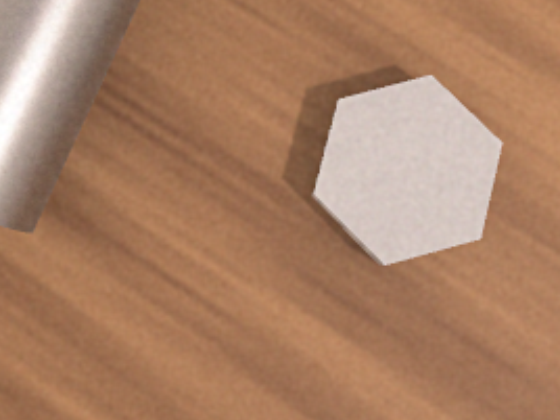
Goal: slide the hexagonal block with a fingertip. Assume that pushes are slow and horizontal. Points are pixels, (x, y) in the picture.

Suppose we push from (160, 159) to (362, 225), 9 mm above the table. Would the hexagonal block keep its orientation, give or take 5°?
No.
